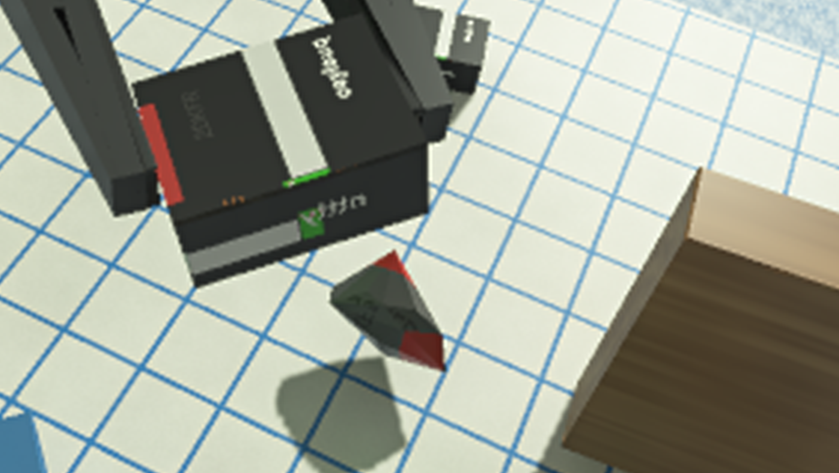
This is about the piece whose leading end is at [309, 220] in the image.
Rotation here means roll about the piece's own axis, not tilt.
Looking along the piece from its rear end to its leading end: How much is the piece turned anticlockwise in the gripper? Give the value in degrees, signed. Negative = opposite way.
-10
